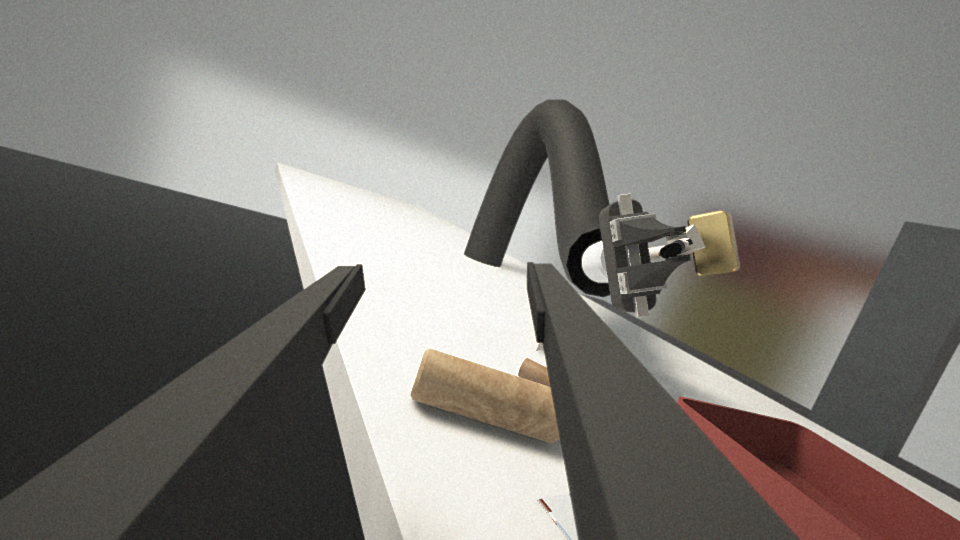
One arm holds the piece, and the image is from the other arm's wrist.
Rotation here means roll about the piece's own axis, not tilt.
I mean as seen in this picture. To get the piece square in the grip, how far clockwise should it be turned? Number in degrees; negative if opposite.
14
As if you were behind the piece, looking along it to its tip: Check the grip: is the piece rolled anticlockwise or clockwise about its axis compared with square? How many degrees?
clockwise, 14°
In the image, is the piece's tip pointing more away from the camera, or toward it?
toward
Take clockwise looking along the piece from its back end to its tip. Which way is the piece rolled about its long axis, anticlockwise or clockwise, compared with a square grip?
clockwise
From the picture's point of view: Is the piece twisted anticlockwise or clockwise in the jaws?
anticlockwise
